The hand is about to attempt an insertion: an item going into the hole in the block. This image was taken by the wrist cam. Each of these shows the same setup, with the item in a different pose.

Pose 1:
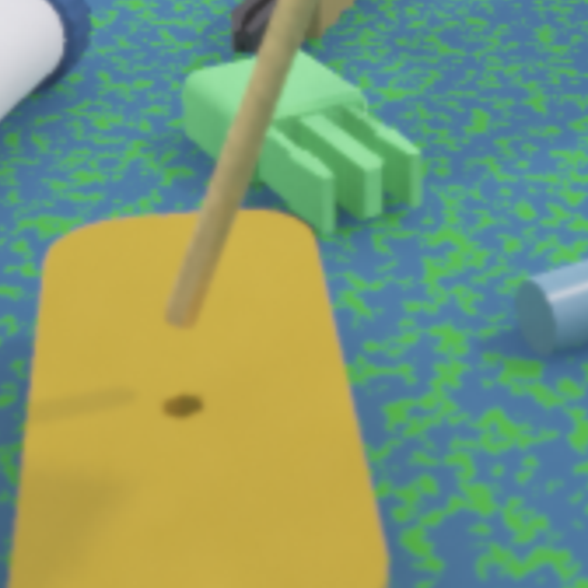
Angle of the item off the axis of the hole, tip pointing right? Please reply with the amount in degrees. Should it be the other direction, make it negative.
-19.7
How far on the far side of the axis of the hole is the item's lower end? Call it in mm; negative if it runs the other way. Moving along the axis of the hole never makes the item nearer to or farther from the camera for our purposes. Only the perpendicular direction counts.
2.4

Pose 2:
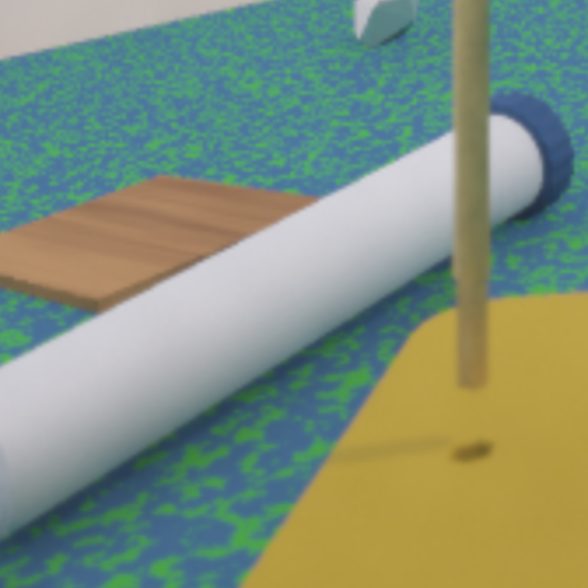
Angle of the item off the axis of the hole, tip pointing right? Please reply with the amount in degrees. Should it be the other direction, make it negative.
-8.9
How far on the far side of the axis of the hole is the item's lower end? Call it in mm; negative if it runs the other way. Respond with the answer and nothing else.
1.8
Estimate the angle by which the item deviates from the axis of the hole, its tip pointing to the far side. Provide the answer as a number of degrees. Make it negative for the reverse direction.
5.7

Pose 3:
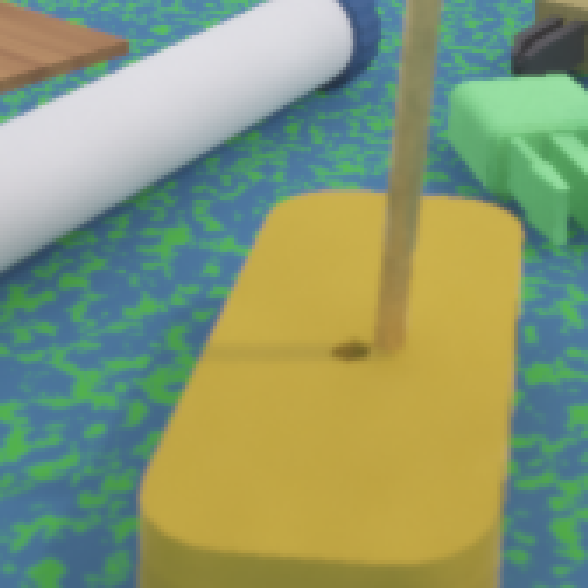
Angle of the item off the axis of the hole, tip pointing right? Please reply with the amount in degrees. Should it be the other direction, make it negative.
-3.3
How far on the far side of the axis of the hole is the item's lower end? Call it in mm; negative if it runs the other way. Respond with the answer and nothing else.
-0.4
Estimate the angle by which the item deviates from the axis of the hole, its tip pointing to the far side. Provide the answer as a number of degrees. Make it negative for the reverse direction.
3.3

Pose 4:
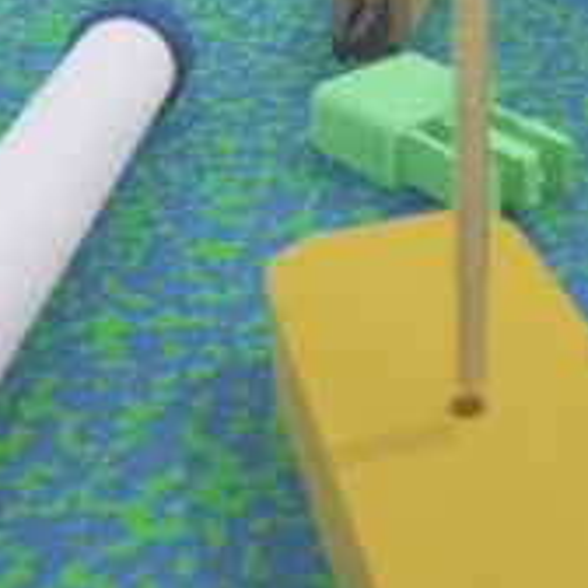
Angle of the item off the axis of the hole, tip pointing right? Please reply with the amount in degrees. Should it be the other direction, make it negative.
-3.0
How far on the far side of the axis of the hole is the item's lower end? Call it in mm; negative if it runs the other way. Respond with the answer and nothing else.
-2.9
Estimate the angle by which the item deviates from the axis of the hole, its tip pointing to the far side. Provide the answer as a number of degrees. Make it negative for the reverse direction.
-6.0

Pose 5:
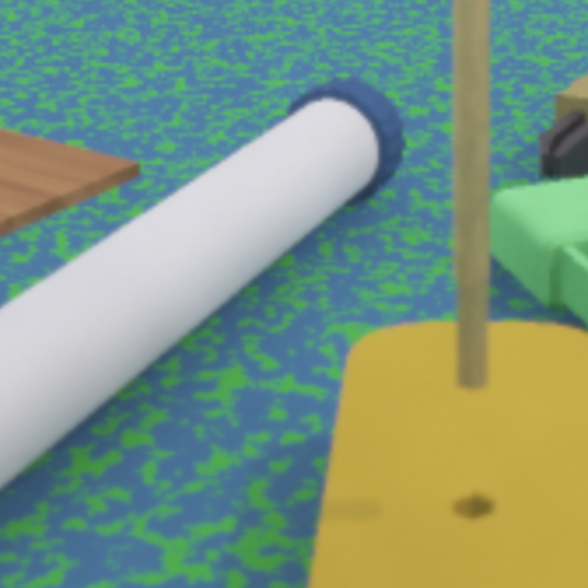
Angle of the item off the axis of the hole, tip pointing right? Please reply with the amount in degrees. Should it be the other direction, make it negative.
0.0
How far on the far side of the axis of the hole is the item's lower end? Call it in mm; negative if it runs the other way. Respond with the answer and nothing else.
0.0
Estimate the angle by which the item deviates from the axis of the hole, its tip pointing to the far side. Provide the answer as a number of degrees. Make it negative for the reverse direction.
0.0

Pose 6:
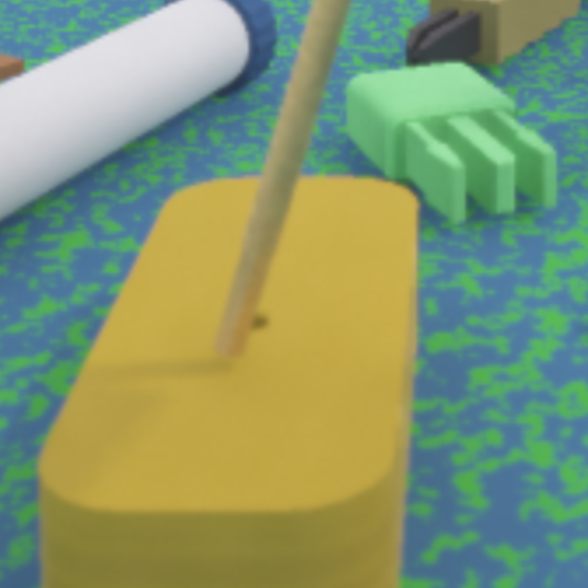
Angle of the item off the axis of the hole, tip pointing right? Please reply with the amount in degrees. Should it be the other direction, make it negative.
-16.7
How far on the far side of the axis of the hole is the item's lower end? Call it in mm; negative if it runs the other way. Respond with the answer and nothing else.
-8.5

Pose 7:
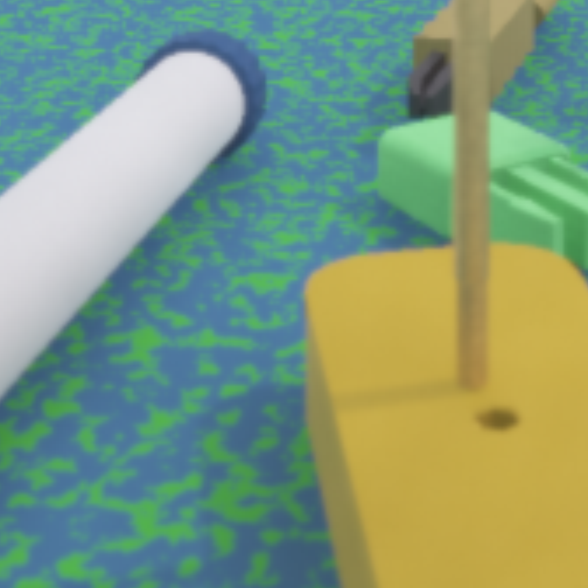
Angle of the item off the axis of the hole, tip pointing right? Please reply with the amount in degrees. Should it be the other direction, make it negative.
0.0
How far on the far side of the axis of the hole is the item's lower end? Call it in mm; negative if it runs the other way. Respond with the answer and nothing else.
5.7
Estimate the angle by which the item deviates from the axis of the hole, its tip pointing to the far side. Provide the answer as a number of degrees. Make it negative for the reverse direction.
0.0

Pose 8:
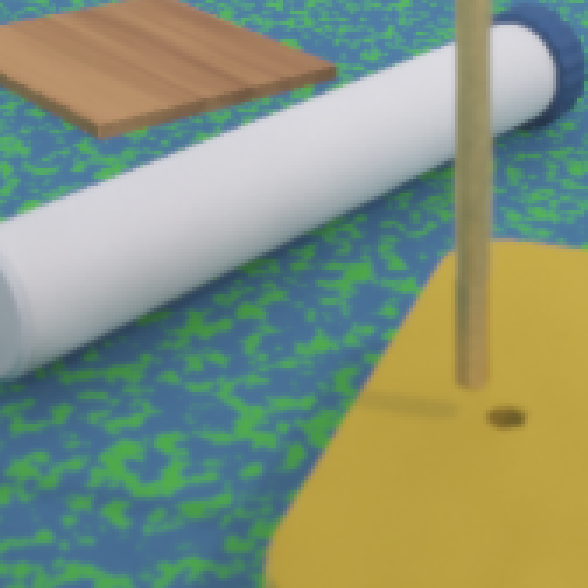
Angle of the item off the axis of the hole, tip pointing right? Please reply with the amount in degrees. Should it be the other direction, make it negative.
2.8
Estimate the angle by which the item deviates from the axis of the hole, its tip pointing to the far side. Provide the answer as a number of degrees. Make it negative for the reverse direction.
-1.7
